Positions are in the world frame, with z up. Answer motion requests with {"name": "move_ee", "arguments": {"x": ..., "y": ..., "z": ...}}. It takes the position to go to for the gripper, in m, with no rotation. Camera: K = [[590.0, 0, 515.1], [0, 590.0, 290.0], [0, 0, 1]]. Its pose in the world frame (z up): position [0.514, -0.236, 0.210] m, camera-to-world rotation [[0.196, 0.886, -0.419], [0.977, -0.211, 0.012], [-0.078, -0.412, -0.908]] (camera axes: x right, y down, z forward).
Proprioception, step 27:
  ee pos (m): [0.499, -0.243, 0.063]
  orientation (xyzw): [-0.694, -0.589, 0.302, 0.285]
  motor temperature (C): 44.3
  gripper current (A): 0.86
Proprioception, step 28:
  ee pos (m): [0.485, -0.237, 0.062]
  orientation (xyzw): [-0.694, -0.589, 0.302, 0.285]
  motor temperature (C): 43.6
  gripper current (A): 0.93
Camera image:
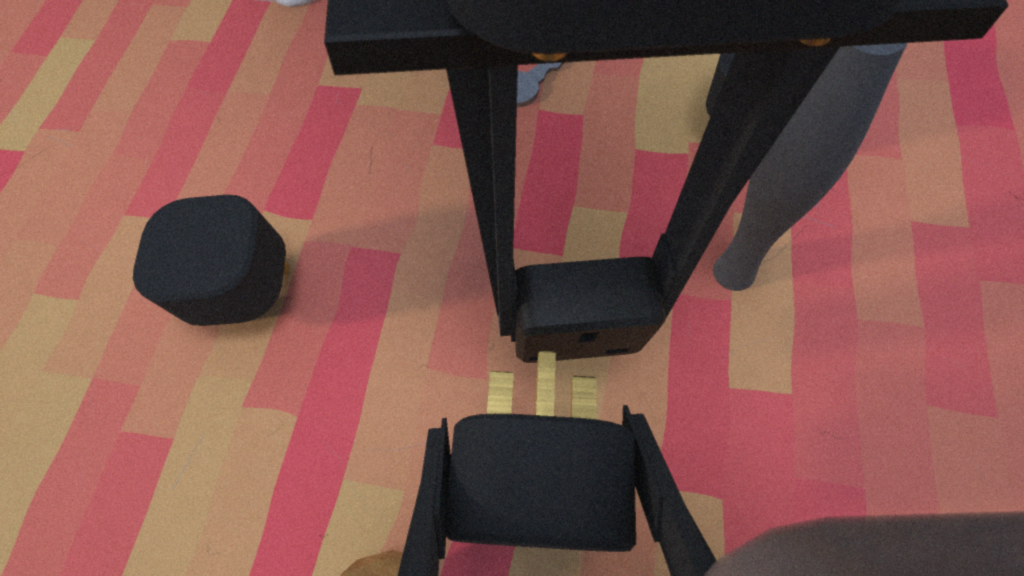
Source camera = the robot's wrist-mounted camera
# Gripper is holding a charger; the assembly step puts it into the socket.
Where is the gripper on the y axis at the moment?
-0.237

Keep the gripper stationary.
{"name": "move_ee", "arguments": {"x": 0.485, "y": -0.237, "z": 0.062}}
